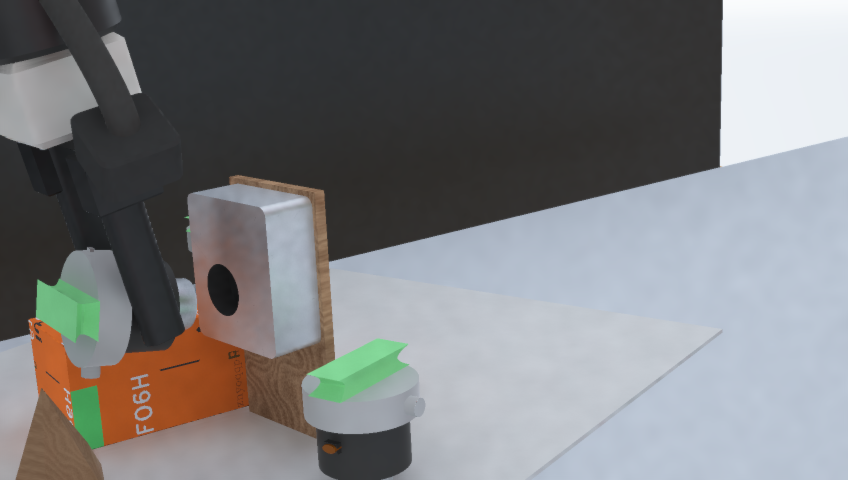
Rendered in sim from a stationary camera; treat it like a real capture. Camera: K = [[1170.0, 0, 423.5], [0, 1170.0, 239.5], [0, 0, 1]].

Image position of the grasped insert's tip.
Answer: (186, 303)
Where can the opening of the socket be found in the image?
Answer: (222, 290)
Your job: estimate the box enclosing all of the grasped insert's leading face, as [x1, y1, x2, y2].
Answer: [176, 279, 197, 327]
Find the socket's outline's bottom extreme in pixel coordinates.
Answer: (230, 315)
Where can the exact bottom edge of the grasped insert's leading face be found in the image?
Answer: (188, 327)
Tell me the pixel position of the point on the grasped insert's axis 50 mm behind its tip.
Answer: (93, 308)
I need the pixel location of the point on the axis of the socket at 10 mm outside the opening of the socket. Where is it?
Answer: (207, 294)
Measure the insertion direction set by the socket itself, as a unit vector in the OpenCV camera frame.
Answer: [0.71, -0.20, 0.67]
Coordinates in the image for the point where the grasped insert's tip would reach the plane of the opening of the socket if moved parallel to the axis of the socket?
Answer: (228, 291)
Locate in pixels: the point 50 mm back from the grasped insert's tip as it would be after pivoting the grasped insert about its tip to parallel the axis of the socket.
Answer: (101, 328)
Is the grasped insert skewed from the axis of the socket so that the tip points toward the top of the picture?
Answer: no
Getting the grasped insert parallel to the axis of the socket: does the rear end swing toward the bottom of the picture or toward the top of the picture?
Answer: down
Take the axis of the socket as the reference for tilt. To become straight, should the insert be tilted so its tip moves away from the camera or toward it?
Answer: It should be tilted so its tip moves away from the camera.
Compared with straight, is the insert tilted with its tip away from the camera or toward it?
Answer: It's tilted with its tip toward the camera.
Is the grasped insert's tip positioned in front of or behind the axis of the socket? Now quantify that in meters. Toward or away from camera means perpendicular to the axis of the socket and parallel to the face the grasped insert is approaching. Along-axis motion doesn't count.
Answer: in front, 0.0047 m
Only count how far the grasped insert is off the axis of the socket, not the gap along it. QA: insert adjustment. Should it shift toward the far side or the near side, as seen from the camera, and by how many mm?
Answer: Far side, 4.7 mm
